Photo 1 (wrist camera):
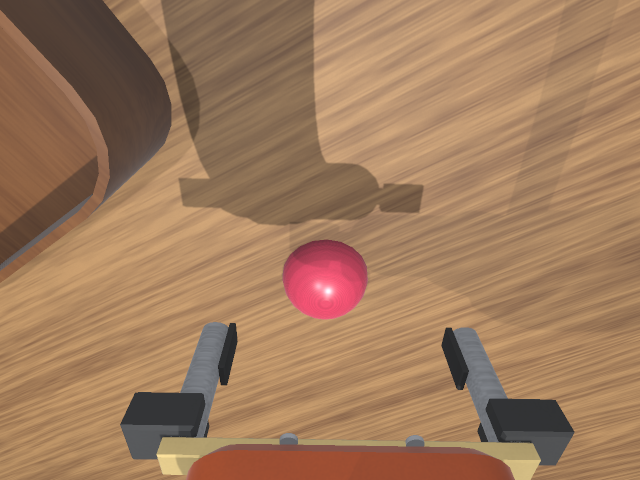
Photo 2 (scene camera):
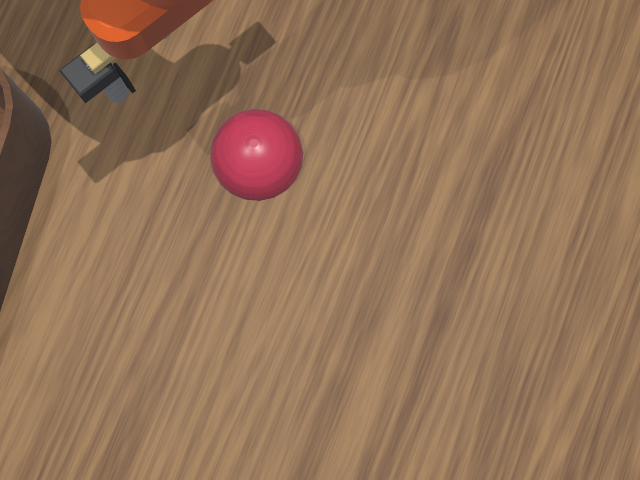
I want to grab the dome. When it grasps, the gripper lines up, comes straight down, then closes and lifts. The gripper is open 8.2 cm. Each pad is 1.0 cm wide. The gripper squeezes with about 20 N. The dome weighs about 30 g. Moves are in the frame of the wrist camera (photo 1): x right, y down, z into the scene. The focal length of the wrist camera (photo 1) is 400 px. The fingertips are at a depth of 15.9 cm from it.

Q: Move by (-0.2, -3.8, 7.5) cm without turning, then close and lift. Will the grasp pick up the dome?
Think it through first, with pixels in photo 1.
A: Open fingertips: (260, 237) and (399, 241)
Their height above the table: 1.9 cm
Way in: clear.
Between the pads: nothing. They close 1.3 cm to the side of it.
Answer: No

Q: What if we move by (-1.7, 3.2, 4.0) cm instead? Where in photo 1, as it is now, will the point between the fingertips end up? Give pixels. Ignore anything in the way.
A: (302, 378)

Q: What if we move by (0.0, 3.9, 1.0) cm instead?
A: (339, 420)
